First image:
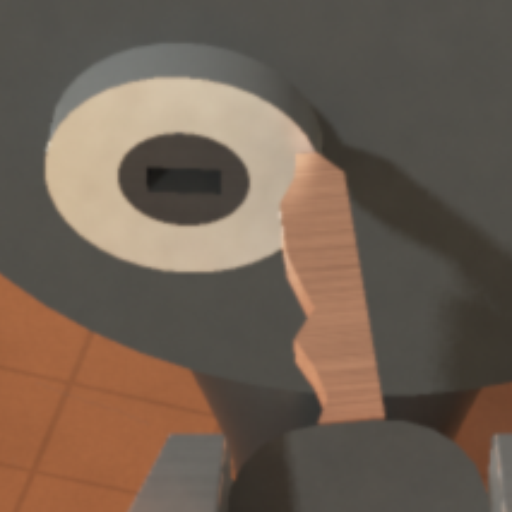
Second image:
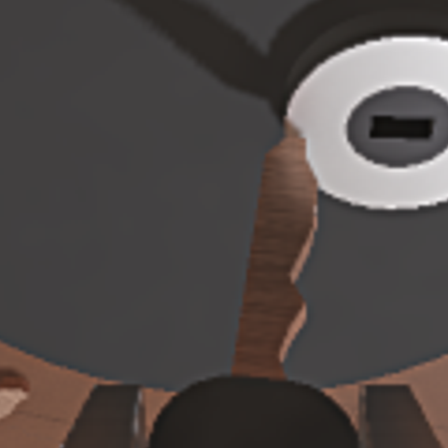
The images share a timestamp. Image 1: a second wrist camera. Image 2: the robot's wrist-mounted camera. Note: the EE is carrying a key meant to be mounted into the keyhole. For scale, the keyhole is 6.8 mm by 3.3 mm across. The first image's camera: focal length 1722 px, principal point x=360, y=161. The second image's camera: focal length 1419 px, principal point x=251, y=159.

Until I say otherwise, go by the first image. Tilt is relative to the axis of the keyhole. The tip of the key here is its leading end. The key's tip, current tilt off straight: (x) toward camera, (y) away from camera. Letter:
y
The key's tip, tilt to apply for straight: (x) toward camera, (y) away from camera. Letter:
x
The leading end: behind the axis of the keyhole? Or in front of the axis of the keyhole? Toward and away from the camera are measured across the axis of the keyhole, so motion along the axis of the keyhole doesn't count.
In front
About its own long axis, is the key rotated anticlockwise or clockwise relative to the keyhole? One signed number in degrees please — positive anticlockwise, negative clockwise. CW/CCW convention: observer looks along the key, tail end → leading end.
3
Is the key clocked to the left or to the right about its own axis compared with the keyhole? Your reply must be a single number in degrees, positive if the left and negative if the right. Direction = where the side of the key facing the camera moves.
3
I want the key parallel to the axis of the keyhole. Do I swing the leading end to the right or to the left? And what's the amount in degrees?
Right, 7°
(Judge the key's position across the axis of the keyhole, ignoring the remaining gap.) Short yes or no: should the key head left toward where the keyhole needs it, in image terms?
Yes
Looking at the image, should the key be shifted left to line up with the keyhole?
Yes
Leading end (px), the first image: x=306, y=164
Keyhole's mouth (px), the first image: x=183, y=180
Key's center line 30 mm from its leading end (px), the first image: x=343, y=418
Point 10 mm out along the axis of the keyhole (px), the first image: x=175, y=260
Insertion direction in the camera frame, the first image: [0.00, -0.70, 0.71]
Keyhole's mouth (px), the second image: x=401, y=127
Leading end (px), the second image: x=296, y=145
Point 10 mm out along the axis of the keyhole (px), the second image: x=409, y=193
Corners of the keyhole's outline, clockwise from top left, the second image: x=372, y=115, x=435, y=117, x=431, y=139, x=369, y=137
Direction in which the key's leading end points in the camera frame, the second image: [0.12, -0.73, 0.68]
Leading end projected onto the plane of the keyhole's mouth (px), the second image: x=296, y=143
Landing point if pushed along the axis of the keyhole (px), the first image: x=306, y=162
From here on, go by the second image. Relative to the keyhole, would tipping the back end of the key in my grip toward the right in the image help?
Yes
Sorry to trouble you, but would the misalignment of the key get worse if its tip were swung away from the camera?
No
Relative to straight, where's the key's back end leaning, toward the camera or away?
It's leaning away from the camera.
